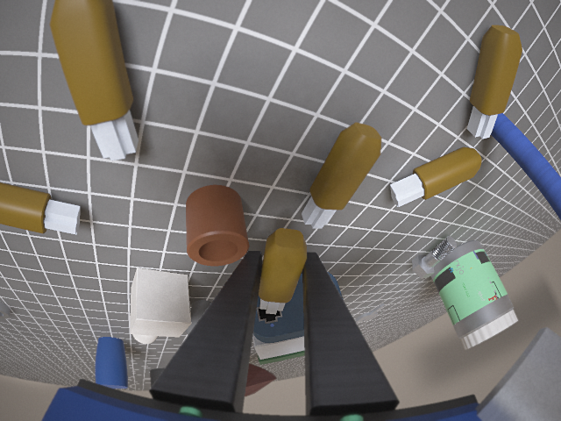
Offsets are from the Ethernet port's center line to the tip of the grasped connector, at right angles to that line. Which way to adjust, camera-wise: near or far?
Far.
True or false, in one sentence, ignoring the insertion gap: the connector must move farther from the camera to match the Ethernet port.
True, it must move farther from the camera.
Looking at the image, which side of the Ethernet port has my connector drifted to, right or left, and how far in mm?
Right, 2 mm
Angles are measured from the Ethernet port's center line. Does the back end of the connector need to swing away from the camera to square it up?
No
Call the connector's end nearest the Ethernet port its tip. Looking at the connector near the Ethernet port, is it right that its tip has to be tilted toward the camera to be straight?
No
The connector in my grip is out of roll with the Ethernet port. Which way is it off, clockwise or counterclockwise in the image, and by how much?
Clockwise, by 14.4°.
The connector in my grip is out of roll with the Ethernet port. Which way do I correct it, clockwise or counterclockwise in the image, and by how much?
Counterclockwise, by 14.4°.
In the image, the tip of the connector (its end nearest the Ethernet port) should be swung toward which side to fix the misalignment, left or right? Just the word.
right
